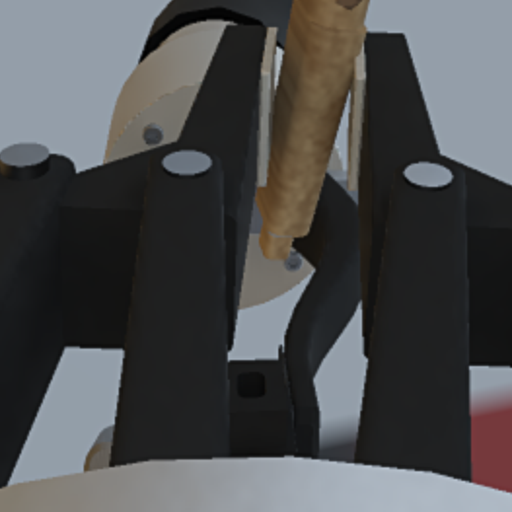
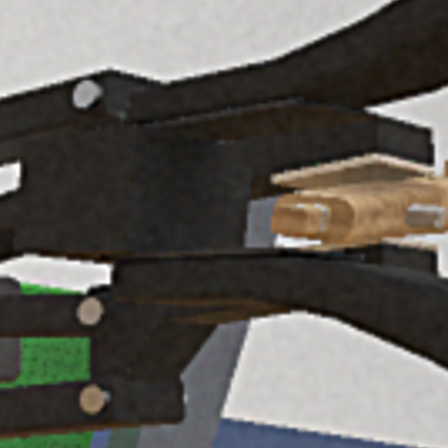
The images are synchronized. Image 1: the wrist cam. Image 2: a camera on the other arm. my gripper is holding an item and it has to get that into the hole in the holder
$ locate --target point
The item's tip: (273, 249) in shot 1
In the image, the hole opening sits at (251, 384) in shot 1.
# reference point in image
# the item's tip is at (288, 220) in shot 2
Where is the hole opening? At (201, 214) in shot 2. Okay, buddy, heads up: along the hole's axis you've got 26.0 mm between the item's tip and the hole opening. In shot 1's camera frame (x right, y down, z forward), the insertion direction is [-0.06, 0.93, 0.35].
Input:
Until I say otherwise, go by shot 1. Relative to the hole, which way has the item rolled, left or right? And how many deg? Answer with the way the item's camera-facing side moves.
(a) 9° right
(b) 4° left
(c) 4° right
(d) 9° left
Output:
a
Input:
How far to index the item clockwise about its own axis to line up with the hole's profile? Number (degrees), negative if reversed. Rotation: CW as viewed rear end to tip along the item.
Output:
9
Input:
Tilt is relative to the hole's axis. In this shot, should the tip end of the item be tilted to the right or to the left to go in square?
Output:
It should be tilted to the right.
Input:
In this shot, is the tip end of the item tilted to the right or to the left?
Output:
It's tilted to the left.
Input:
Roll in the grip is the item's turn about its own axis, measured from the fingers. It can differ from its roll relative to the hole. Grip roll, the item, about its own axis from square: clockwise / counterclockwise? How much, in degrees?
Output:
17° counterclockwise
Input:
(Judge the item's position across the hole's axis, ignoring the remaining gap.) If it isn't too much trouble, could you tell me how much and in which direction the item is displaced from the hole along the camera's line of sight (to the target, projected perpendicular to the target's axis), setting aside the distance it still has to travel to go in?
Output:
3.8 mm toward the camera
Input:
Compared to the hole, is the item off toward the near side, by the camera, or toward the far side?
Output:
Toward the near side, 3.8 mm.
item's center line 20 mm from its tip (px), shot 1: (304, 120)
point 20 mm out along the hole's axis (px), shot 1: (255, 270)
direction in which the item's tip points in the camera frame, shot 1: [-0.22, 0.92, 0.32]
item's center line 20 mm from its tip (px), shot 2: (366, 211)
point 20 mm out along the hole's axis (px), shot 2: (293, 229)
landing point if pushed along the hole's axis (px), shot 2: (171, 200)
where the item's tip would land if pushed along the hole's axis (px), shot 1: (266, 403)
